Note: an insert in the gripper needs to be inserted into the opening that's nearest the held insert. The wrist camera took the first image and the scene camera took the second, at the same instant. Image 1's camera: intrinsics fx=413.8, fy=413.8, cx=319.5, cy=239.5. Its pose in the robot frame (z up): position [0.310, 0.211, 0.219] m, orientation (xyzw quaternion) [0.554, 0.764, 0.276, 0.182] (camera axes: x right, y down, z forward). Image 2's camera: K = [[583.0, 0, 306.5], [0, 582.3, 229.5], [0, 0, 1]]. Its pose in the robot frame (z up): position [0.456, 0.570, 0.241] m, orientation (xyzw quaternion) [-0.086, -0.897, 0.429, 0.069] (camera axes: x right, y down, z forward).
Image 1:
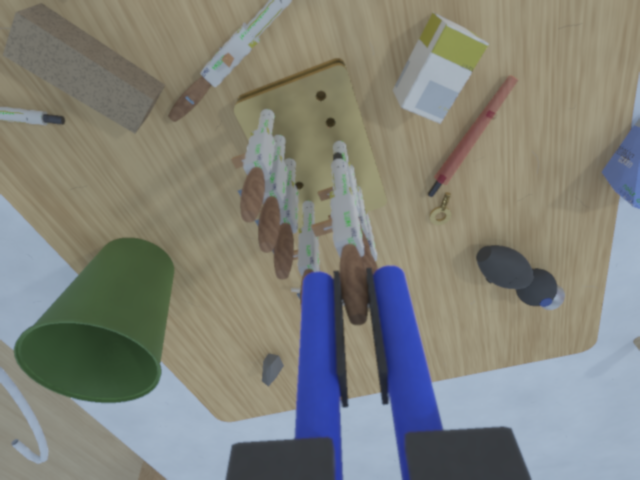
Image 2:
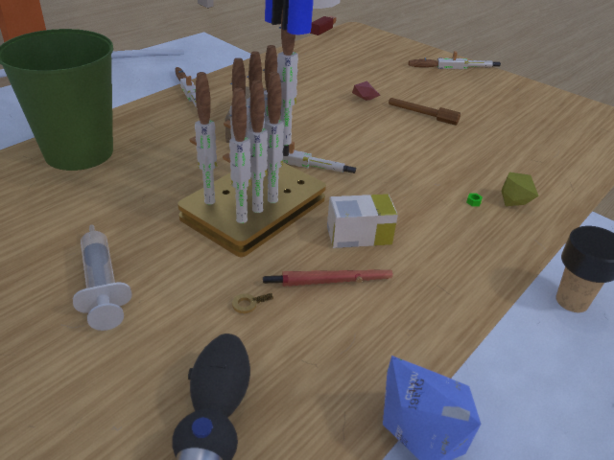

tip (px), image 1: (337, 156)
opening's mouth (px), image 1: (330, 122)
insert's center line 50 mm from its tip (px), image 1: (345, 219)
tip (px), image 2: (285, 154)
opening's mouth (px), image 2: (287, 190)
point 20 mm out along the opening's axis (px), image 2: (288, 166)
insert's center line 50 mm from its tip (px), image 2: (287, 81)
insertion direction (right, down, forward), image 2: [-0.05, 0.78, 0.62]
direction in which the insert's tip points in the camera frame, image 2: [-0.04, 0.78, 0.62]
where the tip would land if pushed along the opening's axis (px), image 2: (284, 193)
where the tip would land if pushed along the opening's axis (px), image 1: (334, 128)
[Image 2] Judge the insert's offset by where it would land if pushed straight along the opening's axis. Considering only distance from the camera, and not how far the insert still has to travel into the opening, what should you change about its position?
Move it farther from the camera
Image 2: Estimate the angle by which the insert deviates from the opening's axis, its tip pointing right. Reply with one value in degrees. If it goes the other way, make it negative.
0
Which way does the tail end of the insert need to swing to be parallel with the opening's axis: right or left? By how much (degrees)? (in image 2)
0°
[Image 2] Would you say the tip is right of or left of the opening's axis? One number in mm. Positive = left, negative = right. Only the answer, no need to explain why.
2.0
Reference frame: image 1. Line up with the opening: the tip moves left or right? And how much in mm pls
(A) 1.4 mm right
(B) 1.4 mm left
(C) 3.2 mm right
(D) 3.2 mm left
B
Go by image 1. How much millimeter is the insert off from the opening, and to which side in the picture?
1.4 mm to the right
